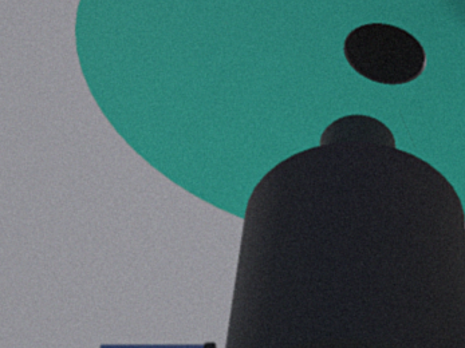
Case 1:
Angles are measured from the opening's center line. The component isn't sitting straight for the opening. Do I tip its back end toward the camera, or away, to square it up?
Away
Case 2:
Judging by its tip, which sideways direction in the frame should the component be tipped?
Right
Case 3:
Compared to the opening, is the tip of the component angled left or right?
Left.
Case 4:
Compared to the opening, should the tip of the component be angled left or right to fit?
Right.
